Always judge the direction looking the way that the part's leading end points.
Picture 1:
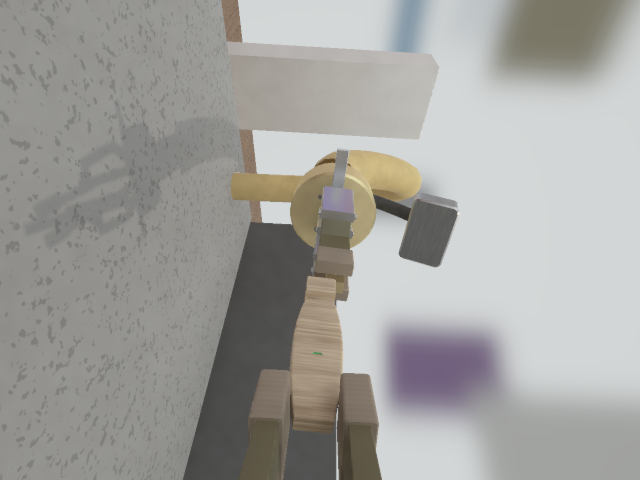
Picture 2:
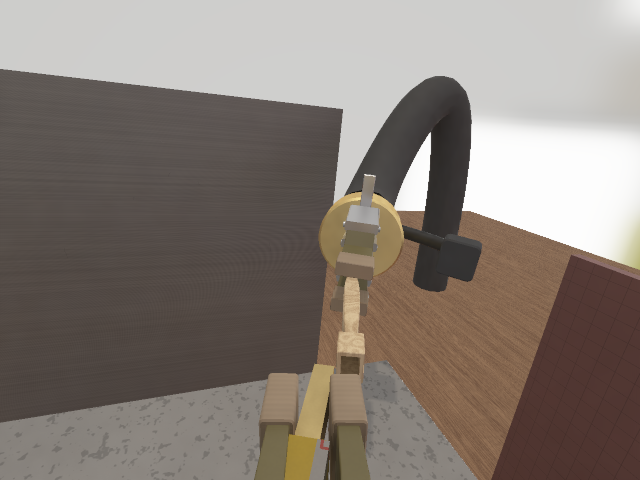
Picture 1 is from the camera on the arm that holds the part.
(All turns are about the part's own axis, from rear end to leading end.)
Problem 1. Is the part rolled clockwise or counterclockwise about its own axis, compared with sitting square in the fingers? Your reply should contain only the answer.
clockwise
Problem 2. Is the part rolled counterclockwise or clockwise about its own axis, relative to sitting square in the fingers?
clockwise
